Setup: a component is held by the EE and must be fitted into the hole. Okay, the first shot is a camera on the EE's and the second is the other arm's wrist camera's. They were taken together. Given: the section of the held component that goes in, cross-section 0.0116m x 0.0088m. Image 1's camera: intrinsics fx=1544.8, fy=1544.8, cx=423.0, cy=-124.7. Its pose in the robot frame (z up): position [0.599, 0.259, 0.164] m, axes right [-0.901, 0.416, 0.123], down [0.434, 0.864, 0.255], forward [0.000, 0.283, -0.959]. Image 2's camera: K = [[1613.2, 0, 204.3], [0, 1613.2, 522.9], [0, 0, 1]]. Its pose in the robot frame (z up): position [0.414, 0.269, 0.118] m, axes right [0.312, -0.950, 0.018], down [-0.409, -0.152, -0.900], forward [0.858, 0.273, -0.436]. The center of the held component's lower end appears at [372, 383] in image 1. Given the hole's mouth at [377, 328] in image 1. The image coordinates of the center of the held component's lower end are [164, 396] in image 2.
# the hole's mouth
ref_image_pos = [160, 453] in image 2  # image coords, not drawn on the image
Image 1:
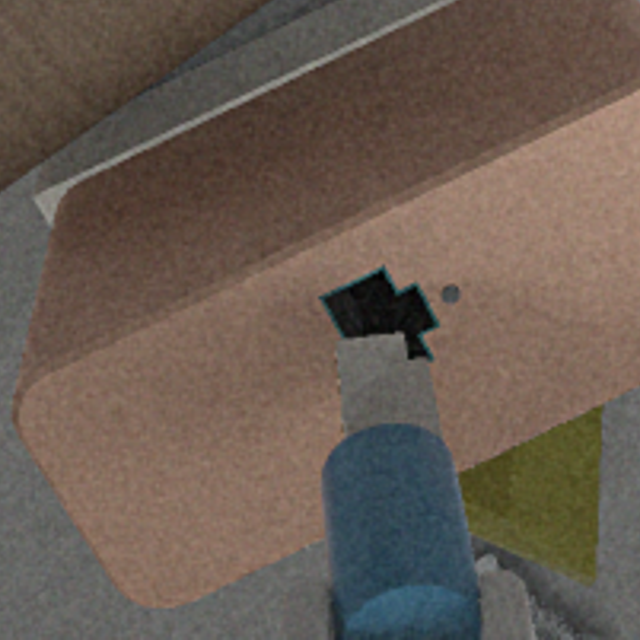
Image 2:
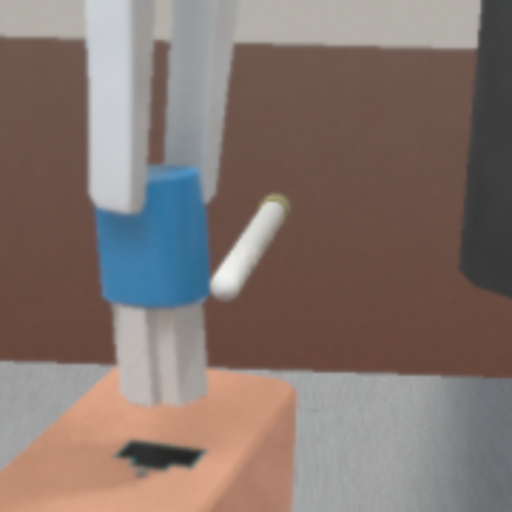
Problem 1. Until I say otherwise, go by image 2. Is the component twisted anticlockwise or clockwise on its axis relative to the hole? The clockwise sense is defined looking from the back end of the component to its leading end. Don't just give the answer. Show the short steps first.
Across its leading end, its midline runs from [135, 390] to [194, 401]
Matched to the hole, that would run from [127, 394] to [201, 397]
So it's rolled about 21° clockwise
So: clockwise

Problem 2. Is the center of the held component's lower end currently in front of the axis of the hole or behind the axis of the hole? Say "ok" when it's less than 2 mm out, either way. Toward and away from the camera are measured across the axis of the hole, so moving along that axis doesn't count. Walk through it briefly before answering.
Image 2: leading end at [164, 396], hole at [160, 453]
Image 1: leading end at [372, 383], hole at [377, 328]
Let g be the gap along the axis, d the offset away from image 2's camera, and s the offset to the right in image 2
s ≈ 0.4 mm
In image 2 it looks 8.6 mm out along the axis: 0.92 g + 0.4 d = 8.6
In image 1 it looks -1.4 mm across the axis (right is positive): -0.81 d - 0.58 s = -1.4
Solving: g = 8.7 mm, d = 1.4 mm
So: ok

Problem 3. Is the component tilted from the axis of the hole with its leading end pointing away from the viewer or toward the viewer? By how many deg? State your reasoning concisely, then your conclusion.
Leading end at [164, 396]
30 mm back along its center line: [148, 193]
If it were straight, that would be at [165, 196]
The difference has a component of 3.8 px away from the viewer
At about 1.8 px/mm, that's 3.8 / 1.8 = 2.1 mm
Its back end leans asin(2.1 / 30) = 4° that way, so its leading end points toward the viewer
So: toward, 4 degrees
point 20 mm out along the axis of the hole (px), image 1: [398, 446]
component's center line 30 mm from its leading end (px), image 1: [409, 630]
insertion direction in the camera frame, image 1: [-0.12, -0.26, 0.96]
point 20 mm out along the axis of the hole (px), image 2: [161, 326]
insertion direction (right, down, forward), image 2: [-0.02, 0.90, 0.44]
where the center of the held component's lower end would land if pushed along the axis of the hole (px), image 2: [163, 450]
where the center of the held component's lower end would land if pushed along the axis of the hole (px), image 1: [364, 335]

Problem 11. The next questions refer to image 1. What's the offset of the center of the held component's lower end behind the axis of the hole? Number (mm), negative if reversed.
0.5

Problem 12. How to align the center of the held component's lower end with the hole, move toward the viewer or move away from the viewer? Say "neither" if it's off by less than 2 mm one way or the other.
neither
